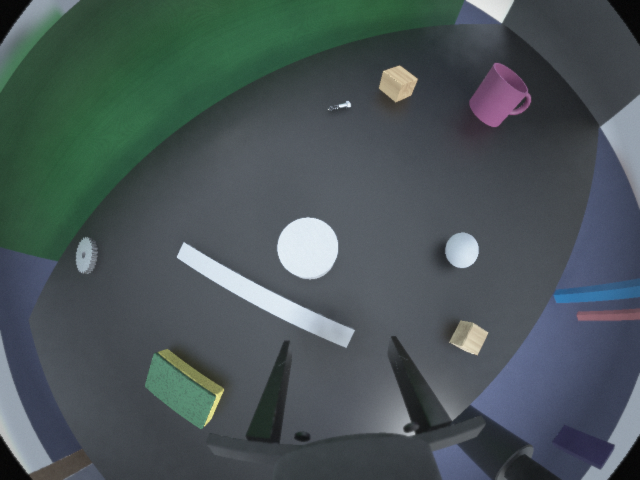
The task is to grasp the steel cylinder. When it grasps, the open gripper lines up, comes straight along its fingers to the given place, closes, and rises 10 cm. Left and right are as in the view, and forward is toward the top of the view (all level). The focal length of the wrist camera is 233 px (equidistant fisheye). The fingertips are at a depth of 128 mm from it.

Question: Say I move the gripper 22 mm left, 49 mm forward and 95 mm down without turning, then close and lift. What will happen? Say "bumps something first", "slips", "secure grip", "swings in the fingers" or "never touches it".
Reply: slips

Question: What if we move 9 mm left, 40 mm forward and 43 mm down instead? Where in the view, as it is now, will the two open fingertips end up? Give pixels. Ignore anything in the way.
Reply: (287, 284) and (362, 283)

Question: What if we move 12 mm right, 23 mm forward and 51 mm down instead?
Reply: (314, 306) and (385, 303)

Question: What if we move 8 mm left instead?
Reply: (277, 349) and (375, 346)

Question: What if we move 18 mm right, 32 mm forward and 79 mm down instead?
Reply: (321, 294) and (384, 292)

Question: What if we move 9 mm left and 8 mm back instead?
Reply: (276, 360) and (373, 358)

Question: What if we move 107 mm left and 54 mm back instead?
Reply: (156, 395) and (223, 413)

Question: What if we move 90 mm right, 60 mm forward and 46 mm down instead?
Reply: (408, 259) and (464, 256)

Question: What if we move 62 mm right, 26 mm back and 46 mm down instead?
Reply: (375, 364) and (440, 354)
